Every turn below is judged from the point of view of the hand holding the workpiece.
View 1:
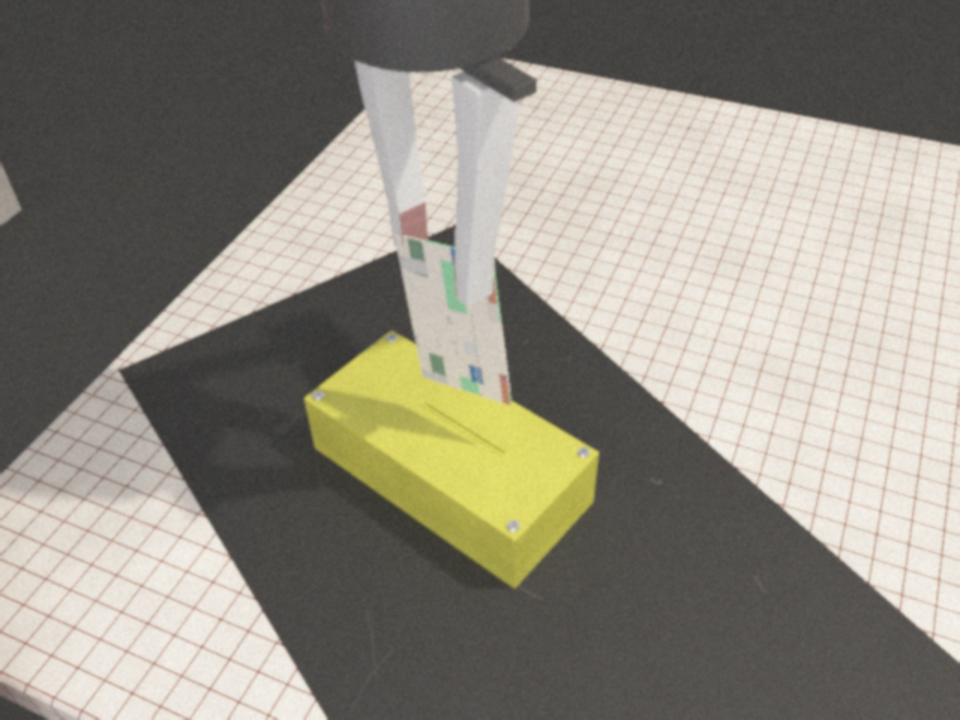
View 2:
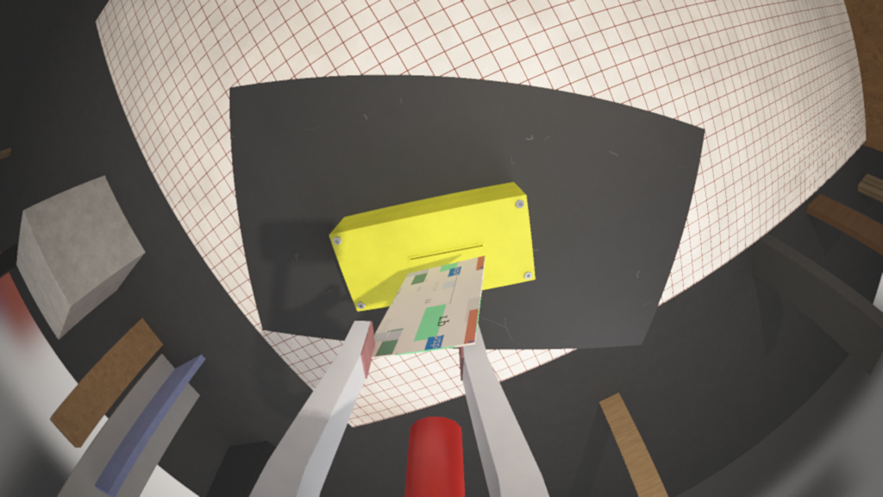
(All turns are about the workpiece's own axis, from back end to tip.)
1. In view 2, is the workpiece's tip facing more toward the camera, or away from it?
away

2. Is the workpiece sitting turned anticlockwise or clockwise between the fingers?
anticlockwise
